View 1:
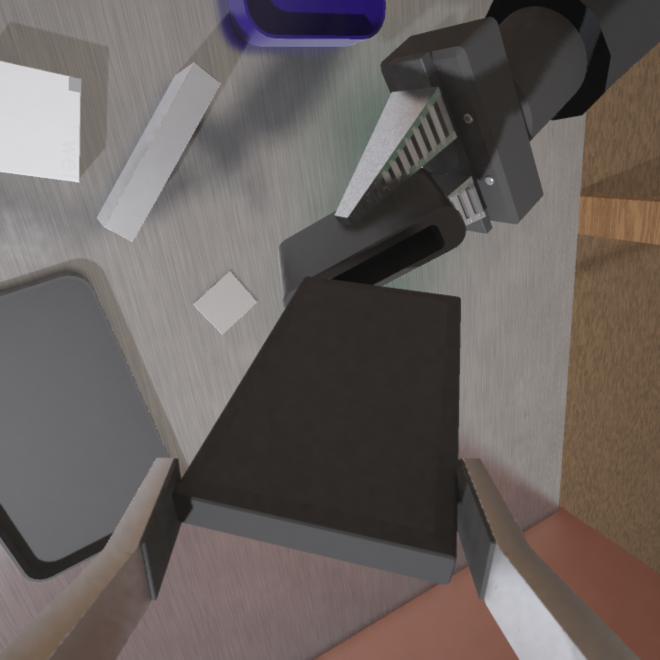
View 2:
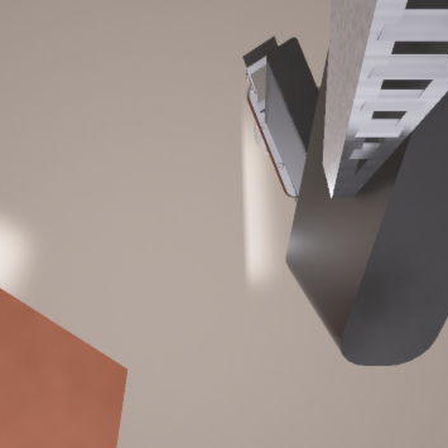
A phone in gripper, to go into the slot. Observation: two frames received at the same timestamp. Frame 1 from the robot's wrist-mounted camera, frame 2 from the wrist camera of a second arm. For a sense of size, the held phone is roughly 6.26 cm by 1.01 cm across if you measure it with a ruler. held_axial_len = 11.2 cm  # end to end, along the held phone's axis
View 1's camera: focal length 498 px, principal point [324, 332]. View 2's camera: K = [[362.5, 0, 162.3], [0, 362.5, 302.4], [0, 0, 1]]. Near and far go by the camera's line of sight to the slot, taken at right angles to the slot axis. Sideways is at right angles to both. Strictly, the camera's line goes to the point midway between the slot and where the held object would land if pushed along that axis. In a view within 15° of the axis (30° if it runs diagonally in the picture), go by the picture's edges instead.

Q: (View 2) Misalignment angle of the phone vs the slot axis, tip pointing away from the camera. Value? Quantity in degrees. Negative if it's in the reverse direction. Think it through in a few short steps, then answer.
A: Tip at [319, 138]
50 mm back along its center line: [303, 153]
If it were straight, that would be at [278, 119]
The difference has a component of 35.0 px away from the camera
At about 2.11 px/mm, that's 35.0 / 2.11 = 16.6 mm
Its back end leans asin(16.6 / 50) = 19° that way, so its tip points toward the camera
Final answer: -19
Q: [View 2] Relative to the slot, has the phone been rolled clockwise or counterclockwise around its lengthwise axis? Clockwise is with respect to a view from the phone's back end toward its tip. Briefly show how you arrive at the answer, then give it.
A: Across its tip, its midline runs from [280, 46] to [355, 224]
Matched to the slot, that would run from [336, 26] to [304, 233]
So it's rolled about 30° clockwise
Final answer: clockwise
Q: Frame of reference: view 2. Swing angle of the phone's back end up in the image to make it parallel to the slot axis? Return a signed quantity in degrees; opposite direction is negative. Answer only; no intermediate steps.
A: +9
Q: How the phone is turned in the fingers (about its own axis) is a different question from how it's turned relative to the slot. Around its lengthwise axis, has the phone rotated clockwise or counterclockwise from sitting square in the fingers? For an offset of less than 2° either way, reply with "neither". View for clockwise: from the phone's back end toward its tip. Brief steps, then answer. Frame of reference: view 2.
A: Across its tip, its midline runs from [280, 46] to [355, 224]
Square in the fingers, that would run from [282, 44] to [353, 224]
So it's rolled about 1° clockwise
Final answer: neither
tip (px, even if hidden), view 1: [379, 296]
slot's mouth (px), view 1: [371, 272]
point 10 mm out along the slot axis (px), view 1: [376, 284]
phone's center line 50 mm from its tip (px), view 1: [357, 370]
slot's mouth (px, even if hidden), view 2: [342, 147]
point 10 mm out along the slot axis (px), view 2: [329, 141]
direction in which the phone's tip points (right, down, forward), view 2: [-0.25, 0.29, -0.92]
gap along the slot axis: 19.0 mm
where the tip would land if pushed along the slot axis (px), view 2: [343, 149]
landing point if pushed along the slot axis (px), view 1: [370, 272]
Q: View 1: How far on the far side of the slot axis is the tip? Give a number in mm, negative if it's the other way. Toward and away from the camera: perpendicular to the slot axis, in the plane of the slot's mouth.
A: -0.2
